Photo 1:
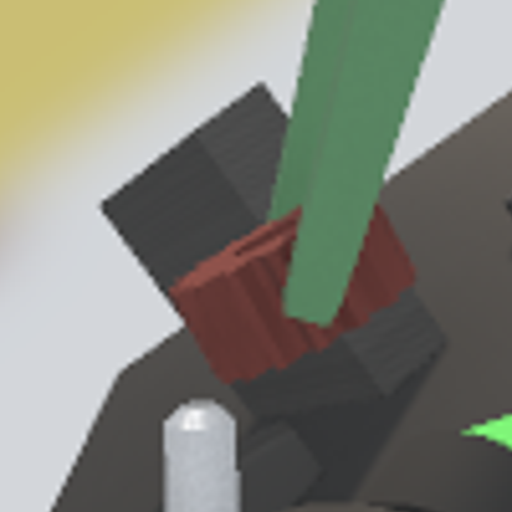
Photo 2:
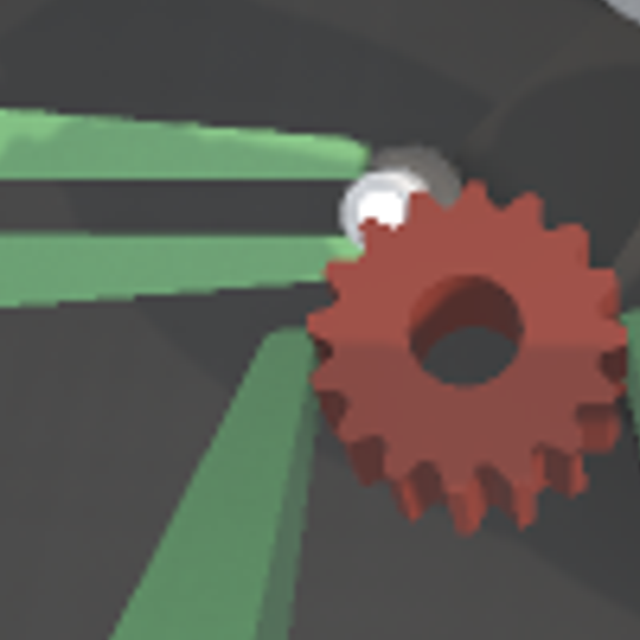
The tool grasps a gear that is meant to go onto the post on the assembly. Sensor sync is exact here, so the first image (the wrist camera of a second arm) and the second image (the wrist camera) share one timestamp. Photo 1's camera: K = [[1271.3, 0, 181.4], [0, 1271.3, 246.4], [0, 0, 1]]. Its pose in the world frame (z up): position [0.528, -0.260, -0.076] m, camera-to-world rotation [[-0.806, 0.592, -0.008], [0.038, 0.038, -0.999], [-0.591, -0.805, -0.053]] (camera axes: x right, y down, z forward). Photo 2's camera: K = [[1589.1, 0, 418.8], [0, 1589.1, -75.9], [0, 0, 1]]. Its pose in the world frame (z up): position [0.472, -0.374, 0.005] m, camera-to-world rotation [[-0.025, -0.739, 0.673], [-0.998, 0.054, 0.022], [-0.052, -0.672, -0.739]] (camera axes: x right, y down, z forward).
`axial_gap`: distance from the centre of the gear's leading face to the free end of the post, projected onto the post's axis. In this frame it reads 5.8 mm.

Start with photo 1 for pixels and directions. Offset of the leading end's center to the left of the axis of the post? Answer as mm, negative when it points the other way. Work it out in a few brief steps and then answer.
Leading end at [316, 325], post at [199, 405]
Gap along the axis ≈ 5.8 mm
Pushed straight on, it lands at [318, 388]
Its miss has a component of 119.3 px to the right
Scale that way ≈ 11.4 px/mm
Offset = 119.3 / 11.4 = 10.5 mm
Answer: -10.5

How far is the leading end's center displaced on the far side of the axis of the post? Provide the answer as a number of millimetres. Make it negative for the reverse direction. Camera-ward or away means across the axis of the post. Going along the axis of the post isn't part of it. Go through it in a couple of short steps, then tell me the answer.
Leading end at [316, 325], post at [199, 405]
Gap along the axis ≈ 5.8 mm
Pushed straight on, it lands at [318, 388]
Its miss has a component of 14.0 px further from the camera
Scale that way ≈ 1.96 px/mm
Offset = 14.0 / 1.96 = 7.1 mm
Answer: 7.1

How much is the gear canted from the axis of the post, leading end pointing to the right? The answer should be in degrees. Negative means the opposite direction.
27

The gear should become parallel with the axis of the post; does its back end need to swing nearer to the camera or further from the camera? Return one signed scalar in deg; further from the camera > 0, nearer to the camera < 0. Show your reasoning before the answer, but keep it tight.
If it were straight, the gear would be seen about 83° from end-on
It's seen about 79° from end-on
Its back end leans 83 - 79 = 4° nearer to the camera, so its leading end points further from the camera
Answer: 4

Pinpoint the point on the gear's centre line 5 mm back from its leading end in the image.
[289, 277]

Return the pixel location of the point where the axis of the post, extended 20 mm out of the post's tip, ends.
[191, 170]

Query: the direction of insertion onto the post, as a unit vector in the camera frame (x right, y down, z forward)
[0.03, 1.00, 0.05]

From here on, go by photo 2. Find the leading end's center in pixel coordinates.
[474, 379]

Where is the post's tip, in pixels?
[381, 214]

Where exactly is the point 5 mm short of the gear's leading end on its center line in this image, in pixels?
[469, 352]

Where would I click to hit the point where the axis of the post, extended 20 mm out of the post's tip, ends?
[360, 228]

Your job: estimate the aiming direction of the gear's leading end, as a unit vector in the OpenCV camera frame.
[0.09, 0.58, 0.81]

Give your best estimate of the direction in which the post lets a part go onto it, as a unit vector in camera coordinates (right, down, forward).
[0.04, 0.14, 0.99]

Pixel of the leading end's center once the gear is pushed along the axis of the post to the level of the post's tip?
[475, 367]

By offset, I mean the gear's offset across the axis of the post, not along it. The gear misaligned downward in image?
Yes

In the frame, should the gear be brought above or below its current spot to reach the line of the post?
Above
